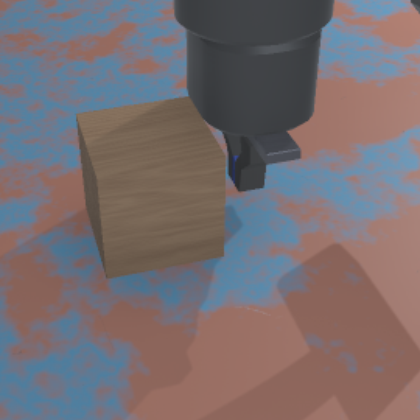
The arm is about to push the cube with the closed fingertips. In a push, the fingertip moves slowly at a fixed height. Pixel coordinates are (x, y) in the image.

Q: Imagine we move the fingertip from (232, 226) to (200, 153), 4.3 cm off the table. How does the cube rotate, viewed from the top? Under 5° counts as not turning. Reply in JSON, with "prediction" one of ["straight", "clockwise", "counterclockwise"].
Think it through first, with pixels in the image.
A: In the image, it goes mostly up.
The center of mass is at (149, 184). Projected to the push's height, it's at (148, 163).
The push's line passes right of the center of mass.
Pushing up, right of the center of mass, turns it counterclockwise.
Answer: {"prediction": "counterclockwise"}
